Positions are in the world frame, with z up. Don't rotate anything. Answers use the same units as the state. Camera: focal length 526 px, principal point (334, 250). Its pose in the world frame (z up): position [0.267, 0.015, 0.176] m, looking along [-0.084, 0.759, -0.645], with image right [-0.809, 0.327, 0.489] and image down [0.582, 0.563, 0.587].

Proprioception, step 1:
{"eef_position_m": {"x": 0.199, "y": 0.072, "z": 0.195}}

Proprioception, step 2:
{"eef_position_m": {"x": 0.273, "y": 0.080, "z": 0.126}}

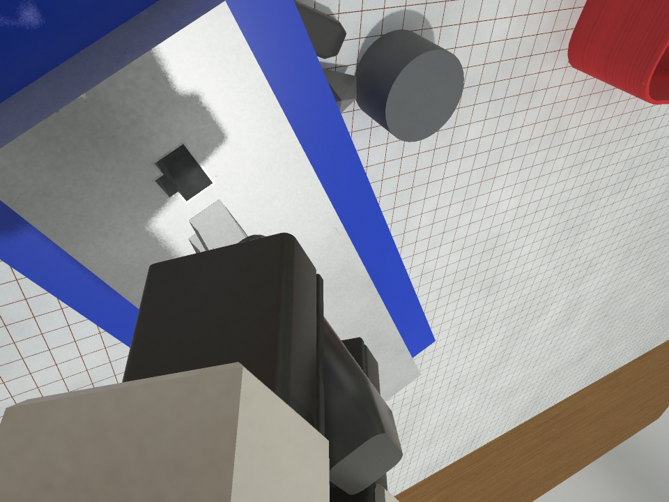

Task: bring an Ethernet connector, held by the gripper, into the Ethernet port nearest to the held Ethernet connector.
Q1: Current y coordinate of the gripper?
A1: 0.080
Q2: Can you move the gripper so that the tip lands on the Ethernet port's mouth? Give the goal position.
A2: {"x": 0.273, "y": 0.080, "z": 0.105}
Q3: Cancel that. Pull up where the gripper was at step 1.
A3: {"x": 0.199, "y": 0.072, "z": 0.195}
